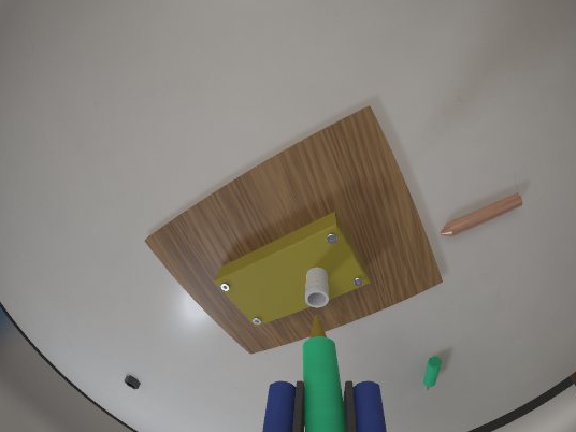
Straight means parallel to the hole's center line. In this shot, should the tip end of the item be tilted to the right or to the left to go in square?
It should be tilted to the right.
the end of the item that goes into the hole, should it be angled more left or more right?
right
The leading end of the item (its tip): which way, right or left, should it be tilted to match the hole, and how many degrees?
Right, 3.3°
